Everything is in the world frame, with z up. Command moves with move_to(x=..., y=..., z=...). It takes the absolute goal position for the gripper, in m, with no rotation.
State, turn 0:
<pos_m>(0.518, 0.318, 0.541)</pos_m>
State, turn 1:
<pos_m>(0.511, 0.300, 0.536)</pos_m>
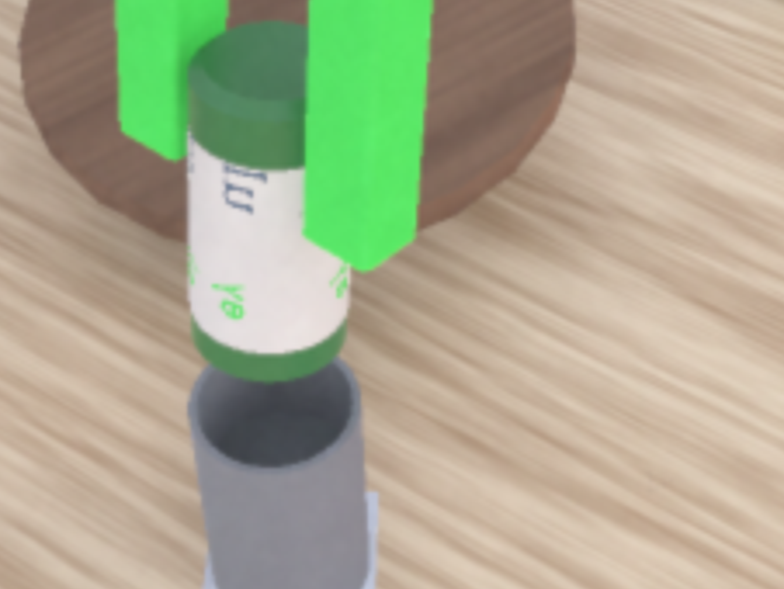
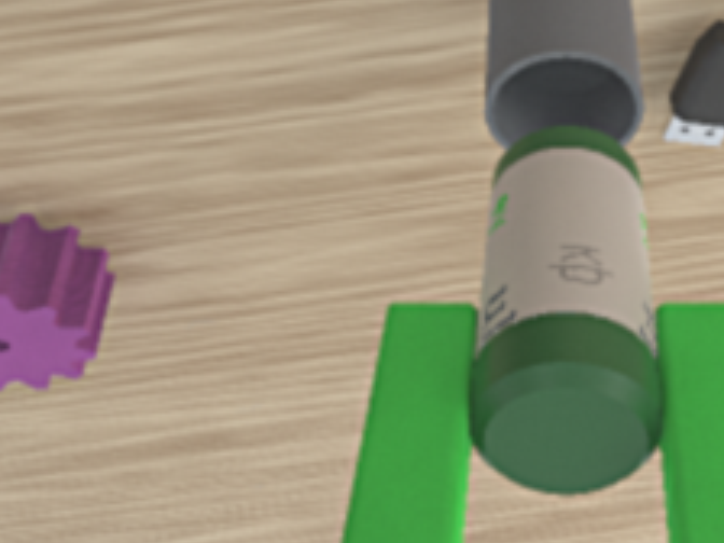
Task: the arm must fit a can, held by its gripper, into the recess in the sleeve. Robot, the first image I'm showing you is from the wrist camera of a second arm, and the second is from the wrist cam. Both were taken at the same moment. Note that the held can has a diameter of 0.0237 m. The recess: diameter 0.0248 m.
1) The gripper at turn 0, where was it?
(0.518, 0.318, 0.541)

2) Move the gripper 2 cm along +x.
move_to(x=0.531, y=0.300, z=0.536)
